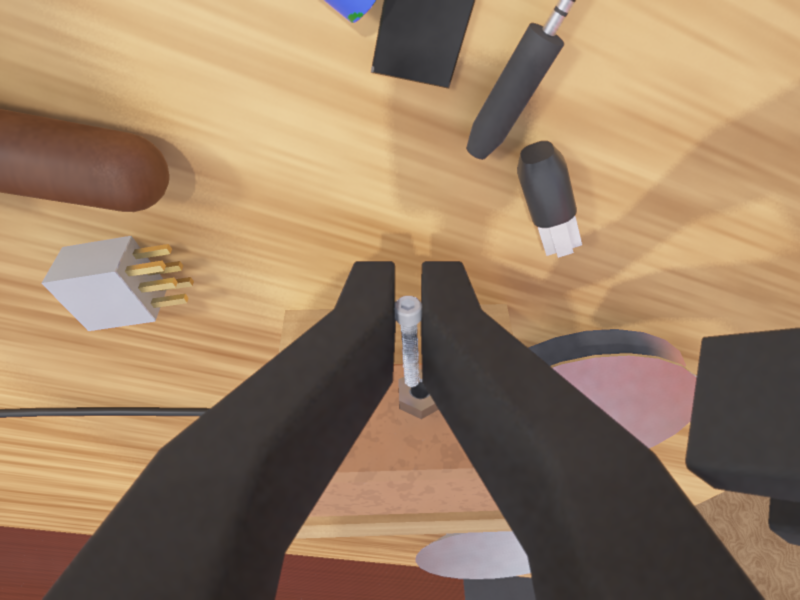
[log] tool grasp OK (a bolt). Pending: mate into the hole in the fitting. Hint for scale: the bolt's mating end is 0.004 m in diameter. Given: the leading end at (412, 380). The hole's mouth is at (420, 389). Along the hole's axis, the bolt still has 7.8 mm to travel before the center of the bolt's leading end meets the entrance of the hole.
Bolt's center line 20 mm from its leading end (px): (409, 334)
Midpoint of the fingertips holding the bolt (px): (408, 297)
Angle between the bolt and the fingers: 70 degrees
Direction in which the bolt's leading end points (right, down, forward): [0.04, 0.67, 0.74]
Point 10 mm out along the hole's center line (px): (420, 368)
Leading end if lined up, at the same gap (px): (420, 373)
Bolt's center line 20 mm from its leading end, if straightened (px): (412, 334)
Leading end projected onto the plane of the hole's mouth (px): (412, 396)
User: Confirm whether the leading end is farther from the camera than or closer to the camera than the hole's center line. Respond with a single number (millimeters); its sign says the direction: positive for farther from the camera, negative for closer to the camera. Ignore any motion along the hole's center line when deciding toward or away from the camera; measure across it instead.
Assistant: -2.4
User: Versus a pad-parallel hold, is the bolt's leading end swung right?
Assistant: Yes
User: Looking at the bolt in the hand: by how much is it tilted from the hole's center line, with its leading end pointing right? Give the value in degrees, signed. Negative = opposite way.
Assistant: 2
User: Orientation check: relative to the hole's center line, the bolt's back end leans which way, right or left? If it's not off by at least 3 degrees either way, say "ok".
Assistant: ok
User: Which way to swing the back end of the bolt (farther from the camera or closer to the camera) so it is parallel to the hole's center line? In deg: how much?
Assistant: 0 degrees
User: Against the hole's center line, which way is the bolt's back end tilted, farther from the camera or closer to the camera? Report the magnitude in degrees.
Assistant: 0 degrees
